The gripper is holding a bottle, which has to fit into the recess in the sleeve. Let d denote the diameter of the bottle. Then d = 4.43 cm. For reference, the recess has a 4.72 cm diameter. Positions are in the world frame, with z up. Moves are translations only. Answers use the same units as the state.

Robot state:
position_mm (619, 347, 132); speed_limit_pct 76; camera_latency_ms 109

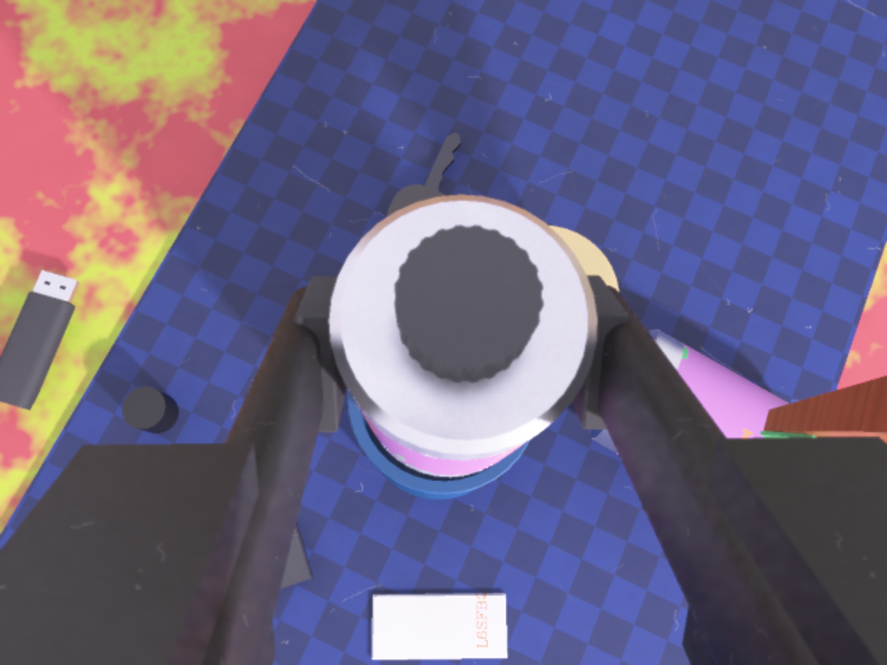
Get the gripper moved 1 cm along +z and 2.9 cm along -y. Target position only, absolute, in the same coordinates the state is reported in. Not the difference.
(619, 318, 142)
